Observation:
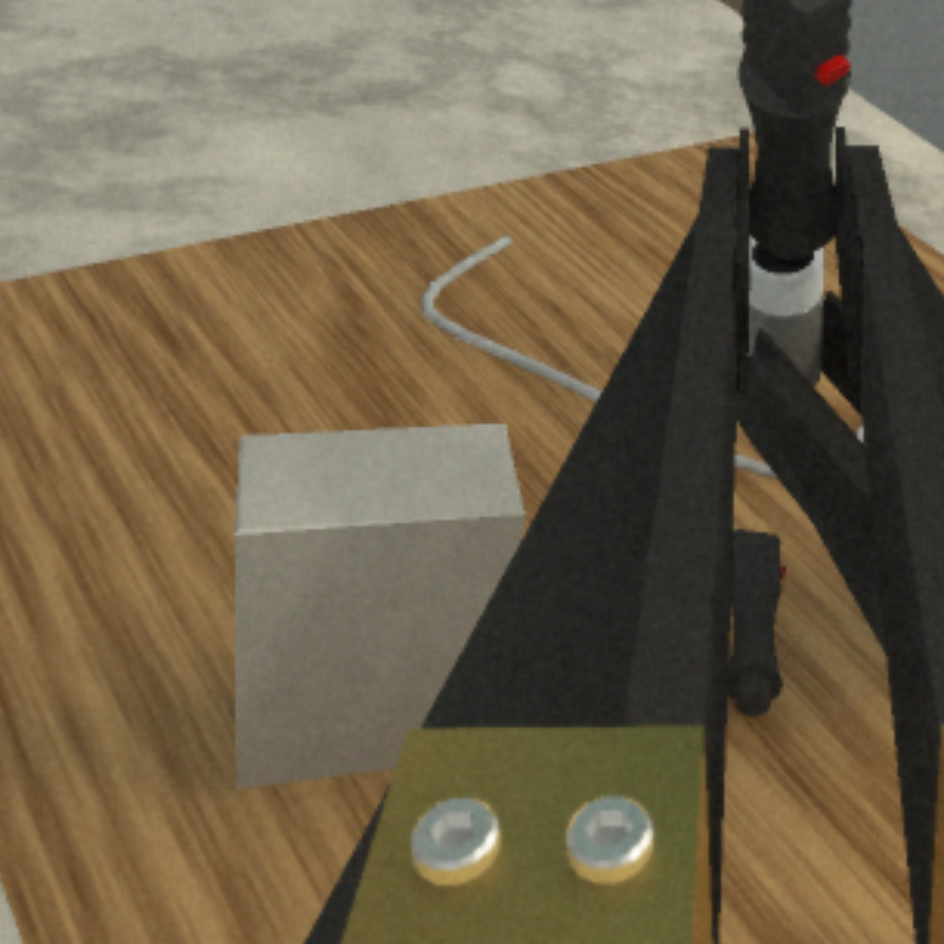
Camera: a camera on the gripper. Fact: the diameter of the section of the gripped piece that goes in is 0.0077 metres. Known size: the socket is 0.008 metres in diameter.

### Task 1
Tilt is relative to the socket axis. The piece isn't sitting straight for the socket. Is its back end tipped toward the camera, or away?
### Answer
Toward
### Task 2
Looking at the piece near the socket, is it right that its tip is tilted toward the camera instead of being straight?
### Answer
No
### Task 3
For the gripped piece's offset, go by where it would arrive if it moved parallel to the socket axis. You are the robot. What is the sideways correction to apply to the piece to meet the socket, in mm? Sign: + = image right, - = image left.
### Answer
-1.3 mm
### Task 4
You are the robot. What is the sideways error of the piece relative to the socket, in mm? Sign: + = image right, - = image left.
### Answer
+1.3 mm
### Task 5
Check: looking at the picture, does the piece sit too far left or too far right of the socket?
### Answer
Too far right
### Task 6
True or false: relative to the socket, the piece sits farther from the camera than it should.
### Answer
False
